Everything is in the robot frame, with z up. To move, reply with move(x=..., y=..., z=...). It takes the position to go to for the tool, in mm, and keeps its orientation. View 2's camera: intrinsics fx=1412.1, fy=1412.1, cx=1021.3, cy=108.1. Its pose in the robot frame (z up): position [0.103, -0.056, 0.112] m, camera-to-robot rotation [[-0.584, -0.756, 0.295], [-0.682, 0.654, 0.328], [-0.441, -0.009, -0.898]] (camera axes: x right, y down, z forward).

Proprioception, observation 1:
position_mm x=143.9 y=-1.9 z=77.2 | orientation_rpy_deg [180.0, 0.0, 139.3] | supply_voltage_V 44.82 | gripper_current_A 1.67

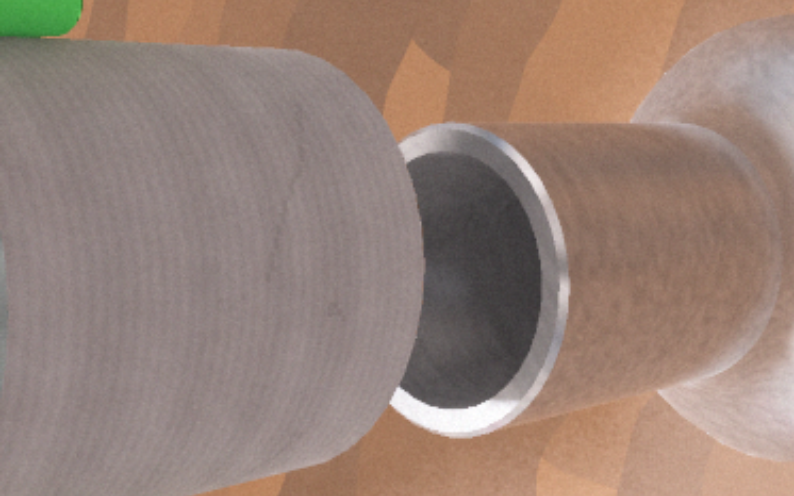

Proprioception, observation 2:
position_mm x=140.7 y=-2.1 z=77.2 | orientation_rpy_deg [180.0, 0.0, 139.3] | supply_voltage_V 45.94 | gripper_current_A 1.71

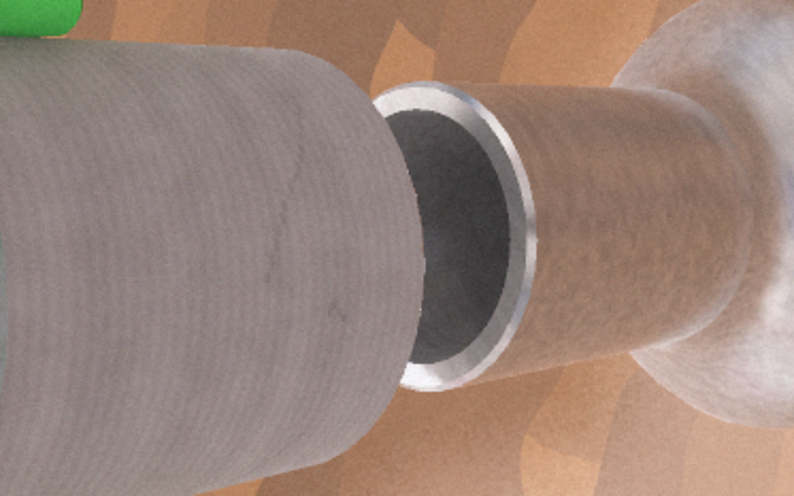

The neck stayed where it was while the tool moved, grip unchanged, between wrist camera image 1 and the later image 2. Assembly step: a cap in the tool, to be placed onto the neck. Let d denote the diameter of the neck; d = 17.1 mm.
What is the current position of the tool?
x=140.7 y=-2.1 z=77.2
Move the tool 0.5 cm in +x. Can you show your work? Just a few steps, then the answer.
Now at x=140.7 y=-2.1 z=77.2
Move by x=5.0 y=0.0 z=0.0
x: 140.7 + 5.0 = 145.7
y: -2.1 + 0.0 = -2.1
z: 77.2 + 0.0 = 77.2
=> move(x=145.7, y=-2.1, z=77.2)
